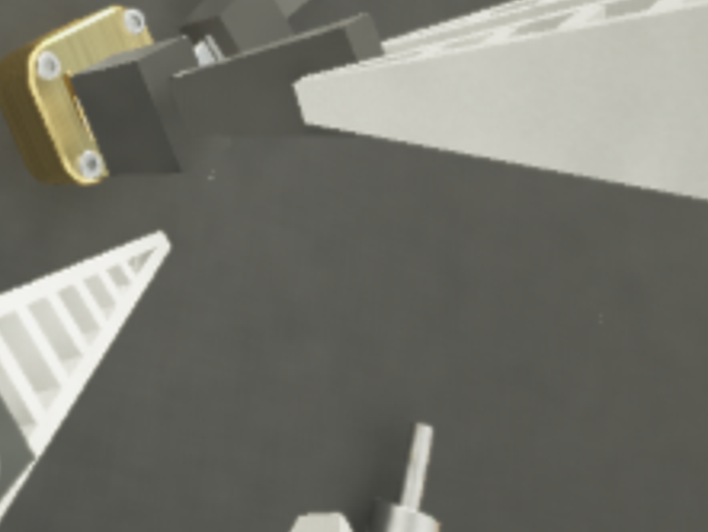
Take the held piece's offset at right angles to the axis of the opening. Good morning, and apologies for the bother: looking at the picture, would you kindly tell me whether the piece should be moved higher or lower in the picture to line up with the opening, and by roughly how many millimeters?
Higher, by 4.2 mm
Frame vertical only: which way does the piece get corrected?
Toward the top
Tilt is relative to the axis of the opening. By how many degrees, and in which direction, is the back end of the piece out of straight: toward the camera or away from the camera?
5°, toward the camera
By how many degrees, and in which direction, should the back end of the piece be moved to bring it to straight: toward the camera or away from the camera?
5°, away from the camera
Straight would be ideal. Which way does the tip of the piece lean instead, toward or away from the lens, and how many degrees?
Away from the lens, 5°
